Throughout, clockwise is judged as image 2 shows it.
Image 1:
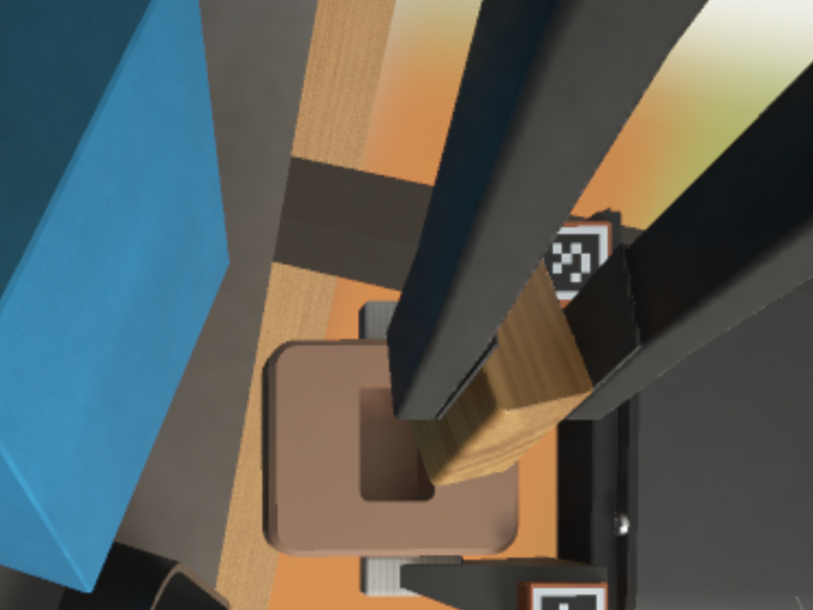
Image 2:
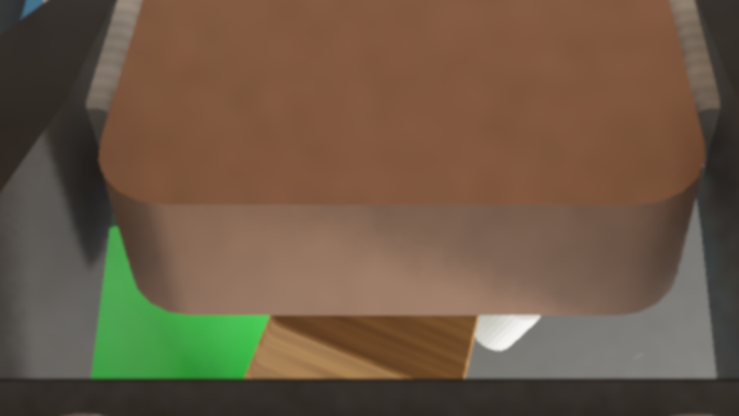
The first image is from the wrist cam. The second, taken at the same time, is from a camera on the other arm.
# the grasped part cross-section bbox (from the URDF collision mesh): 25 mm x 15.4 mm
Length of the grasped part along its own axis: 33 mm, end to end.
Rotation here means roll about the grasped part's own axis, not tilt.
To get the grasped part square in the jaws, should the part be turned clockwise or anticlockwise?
Anticlockwise

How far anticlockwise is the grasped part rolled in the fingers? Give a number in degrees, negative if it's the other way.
-13.4
